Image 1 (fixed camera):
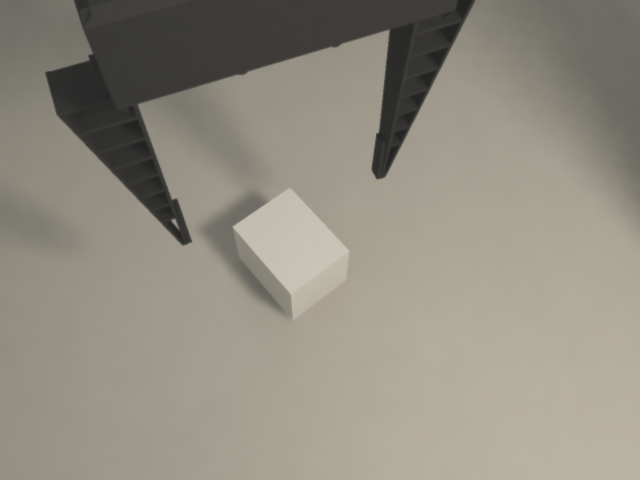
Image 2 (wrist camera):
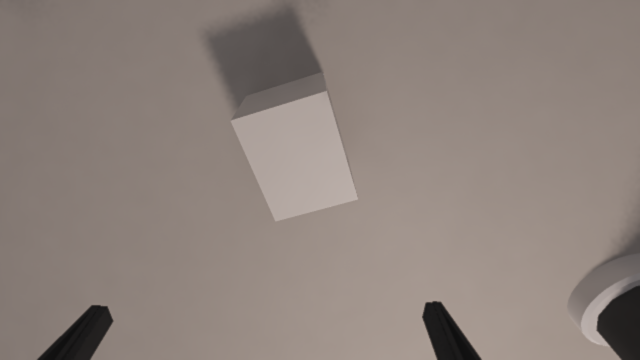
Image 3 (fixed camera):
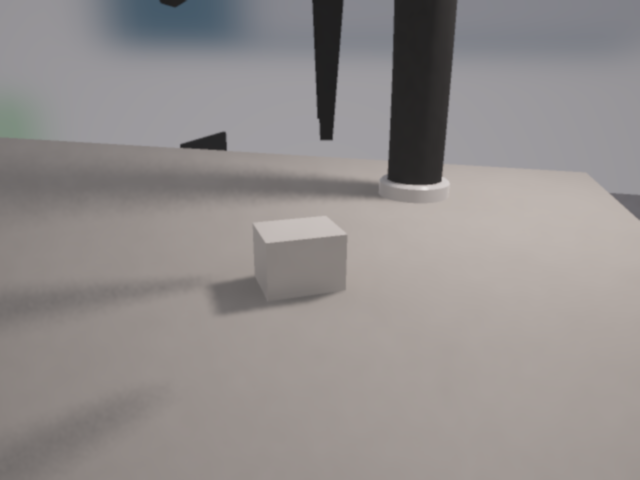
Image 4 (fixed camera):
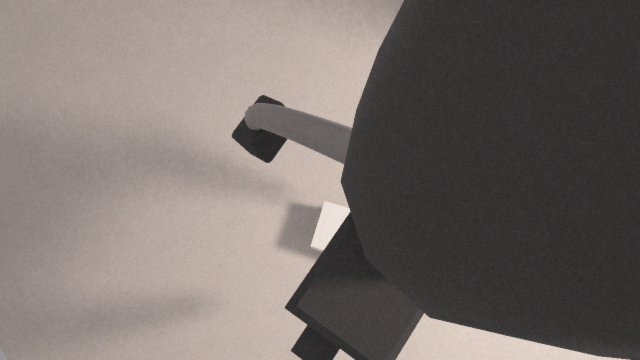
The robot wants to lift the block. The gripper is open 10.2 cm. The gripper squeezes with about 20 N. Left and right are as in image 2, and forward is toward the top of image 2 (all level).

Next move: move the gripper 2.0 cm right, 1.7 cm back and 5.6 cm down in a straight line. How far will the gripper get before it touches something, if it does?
All the way
